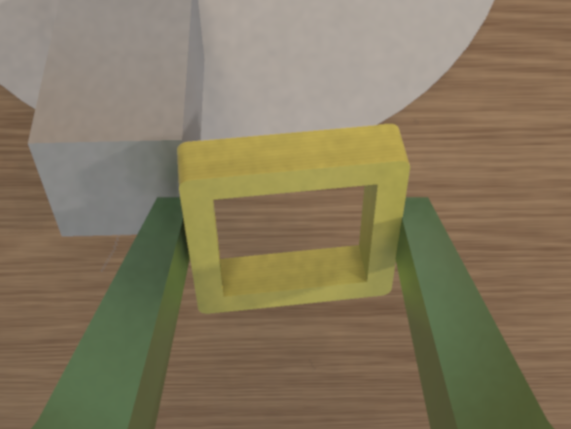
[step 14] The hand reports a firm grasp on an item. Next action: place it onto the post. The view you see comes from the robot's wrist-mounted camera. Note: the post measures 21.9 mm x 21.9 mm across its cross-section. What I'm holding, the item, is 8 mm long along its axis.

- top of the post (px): x=117, y=191
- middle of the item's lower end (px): x=289, y=205
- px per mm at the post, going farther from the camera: 4.2
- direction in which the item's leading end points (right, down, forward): [-0.12, -0.77, 0.63]
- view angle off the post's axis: 50°
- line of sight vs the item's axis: 49°
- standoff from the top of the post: 3.2 mm
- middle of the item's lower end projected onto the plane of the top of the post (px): x=288, y=189
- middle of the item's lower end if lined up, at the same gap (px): x=115, y=207

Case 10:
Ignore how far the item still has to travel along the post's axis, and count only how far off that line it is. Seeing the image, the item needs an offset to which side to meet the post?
The left

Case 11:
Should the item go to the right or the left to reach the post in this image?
The left

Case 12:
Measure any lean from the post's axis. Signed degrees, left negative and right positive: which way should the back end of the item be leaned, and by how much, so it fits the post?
-5°

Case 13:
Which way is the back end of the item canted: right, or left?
It's canted right.

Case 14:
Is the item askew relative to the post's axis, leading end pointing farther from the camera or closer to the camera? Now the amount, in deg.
farther, 3°

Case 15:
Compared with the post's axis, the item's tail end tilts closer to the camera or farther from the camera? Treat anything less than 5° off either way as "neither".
neither

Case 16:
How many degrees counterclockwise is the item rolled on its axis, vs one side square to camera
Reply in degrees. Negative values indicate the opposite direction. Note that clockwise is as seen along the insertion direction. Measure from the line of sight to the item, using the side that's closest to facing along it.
-6
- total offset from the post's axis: 26.2 mm
